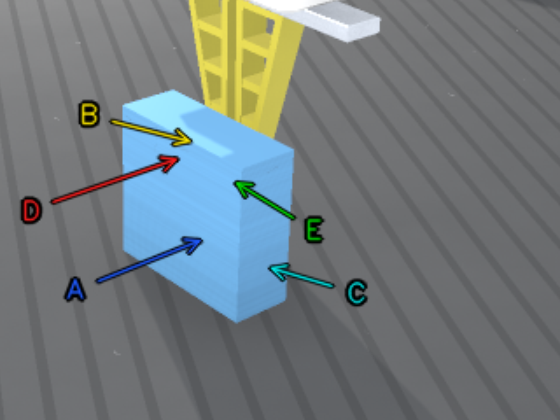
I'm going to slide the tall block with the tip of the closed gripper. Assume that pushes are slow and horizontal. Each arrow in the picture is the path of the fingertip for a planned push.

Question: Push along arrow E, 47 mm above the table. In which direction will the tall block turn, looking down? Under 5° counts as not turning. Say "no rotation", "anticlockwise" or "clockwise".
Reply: no rotation
